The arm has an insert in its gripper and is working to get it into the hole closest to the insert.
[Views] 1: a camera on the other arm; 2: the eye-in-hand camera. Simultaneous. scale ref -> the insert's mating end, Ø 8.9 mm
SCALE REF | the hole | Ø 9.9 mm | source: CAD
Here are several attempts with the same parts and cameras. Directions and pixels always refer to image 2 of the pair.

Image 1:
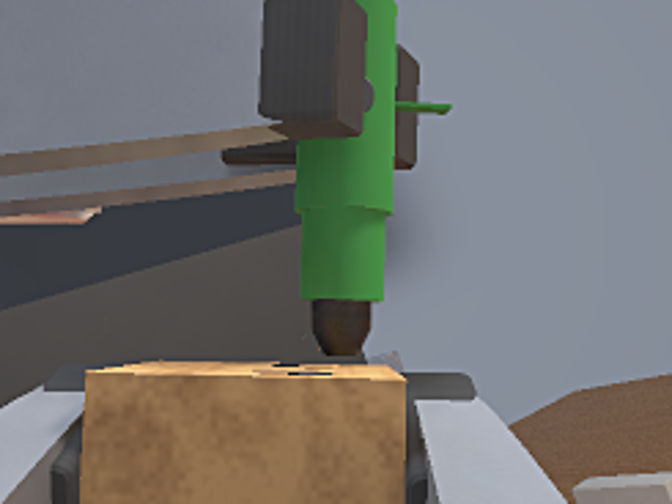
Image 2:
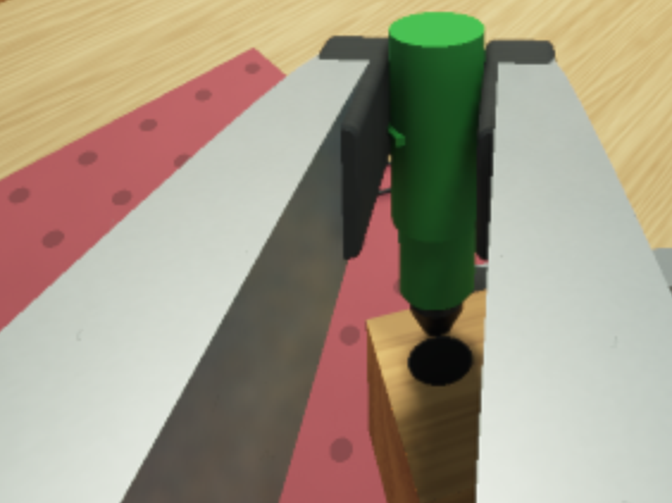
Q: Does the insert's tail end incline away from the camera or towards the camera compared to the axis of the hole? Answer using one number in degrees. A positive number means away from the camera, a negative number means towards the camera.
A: 0
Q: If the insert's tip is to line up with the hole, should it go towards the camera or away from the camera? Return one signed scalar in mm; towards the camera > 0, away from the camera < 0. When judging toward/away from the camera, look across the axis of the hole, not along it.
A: 6
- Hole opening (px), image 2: [440, 360]
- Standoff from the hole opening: 2 mm

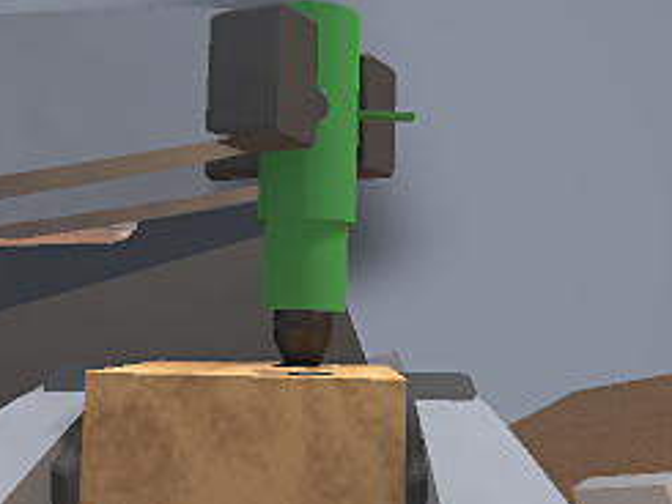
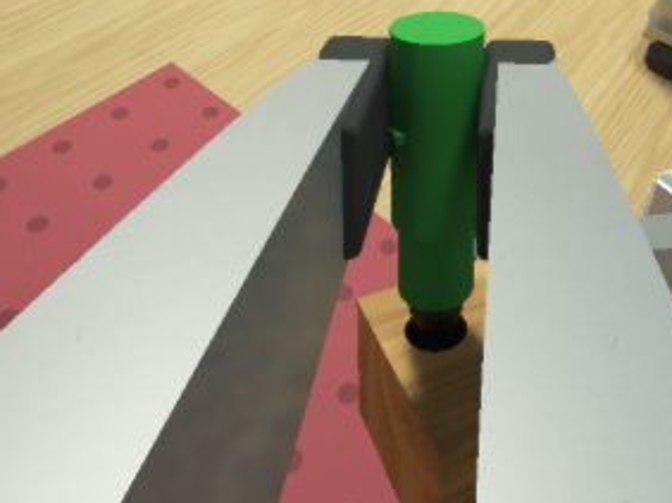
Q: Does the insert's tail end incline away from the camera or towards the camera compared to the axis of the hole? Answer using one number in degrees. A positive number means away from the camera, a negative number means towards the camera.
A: 0
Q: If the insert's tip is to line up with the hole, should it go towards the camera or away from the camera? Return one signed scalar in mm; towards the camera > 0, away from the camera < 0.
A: 0
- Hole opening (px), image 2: [436, 328]
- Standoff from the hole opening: 0 mm

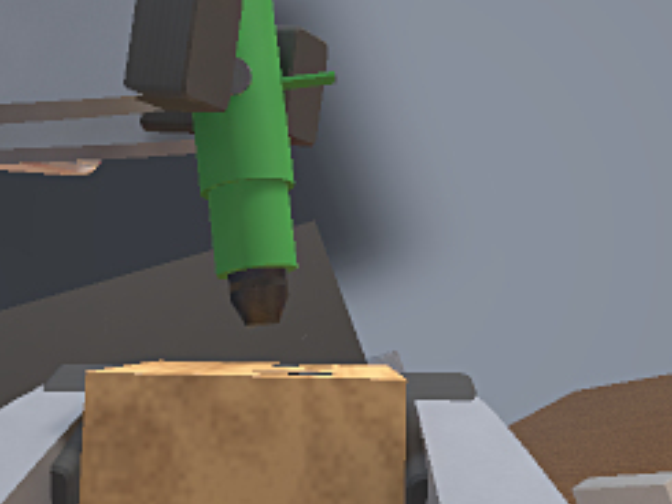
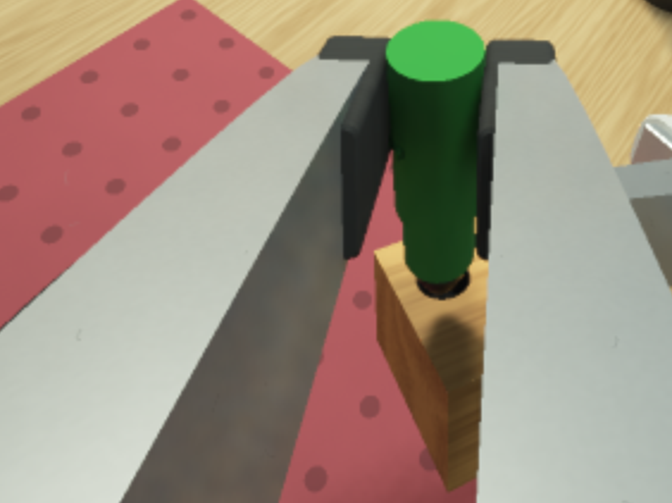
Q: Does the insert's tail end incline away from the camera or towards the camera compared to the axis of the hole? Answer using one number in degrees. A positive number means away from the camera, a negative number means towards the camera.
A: -10
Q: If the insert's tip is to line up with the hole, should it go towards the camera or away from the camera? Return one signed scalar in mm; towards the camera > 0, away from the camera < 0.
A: -7
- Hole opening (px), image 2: [443, 278]
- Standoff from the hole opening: 6 mm

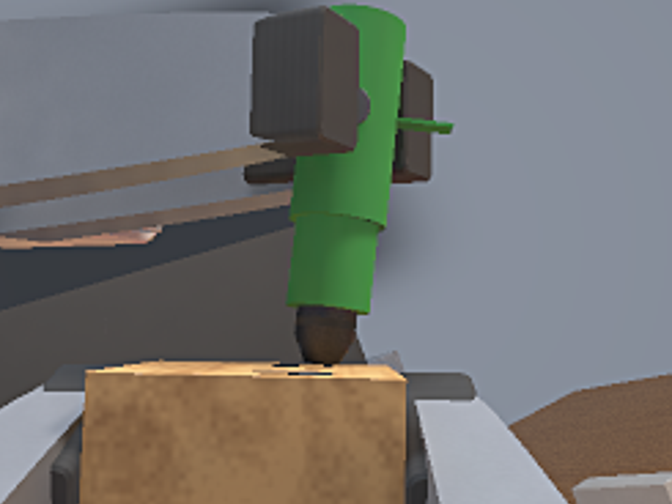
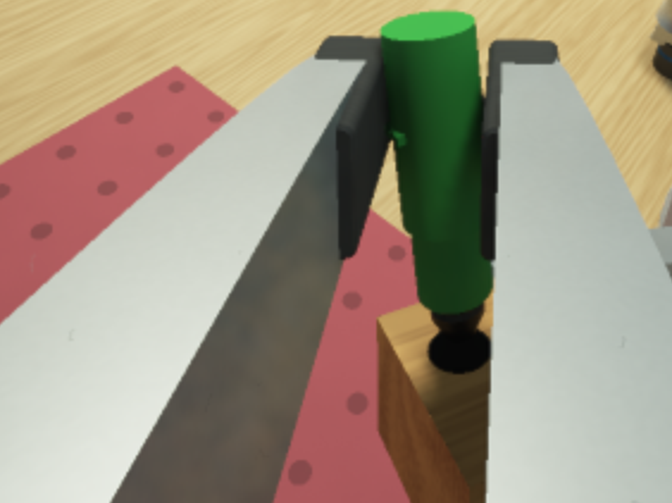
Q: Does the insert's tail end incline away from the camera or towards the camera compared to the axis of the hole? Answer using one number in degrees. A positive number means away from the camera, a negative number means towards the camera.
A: 3
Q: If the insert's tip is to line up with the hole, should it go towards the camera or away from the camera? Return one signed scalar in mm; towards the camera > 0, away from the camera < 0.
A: 3
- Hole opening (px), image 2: [460, 348]
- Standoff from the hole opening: 0 mm

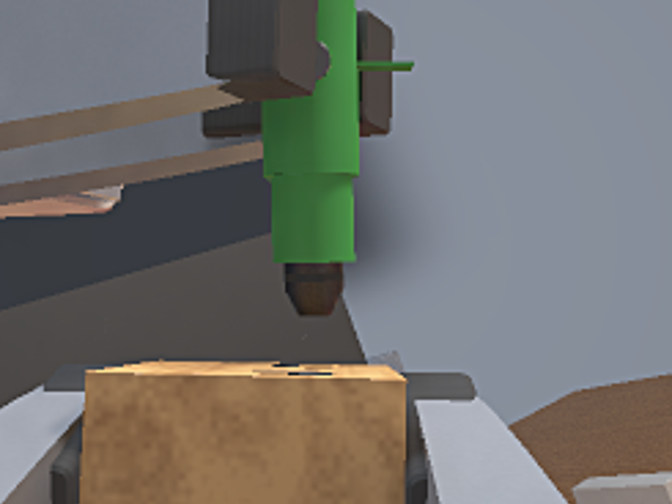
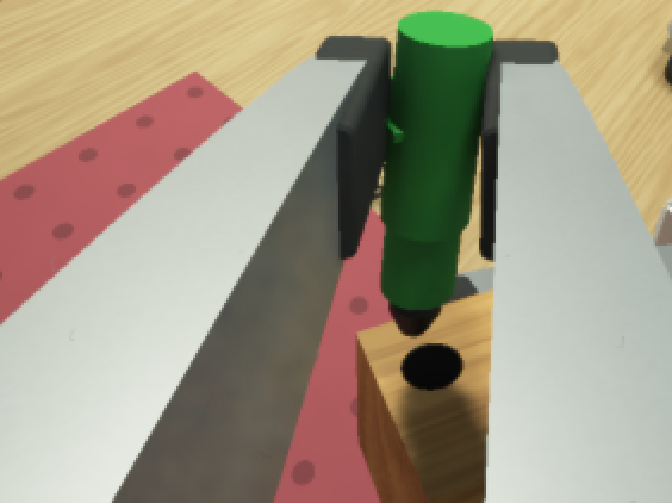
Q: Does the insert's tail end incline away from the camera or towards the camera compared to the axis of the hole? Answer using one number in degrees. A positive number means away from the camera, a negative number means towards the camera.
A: -1
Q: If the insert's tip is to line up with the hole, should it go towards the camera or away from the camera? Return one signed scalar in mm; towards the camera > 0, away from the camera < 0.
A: 0
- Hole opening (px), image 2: [432, 365]
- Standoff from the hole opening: 8 mm
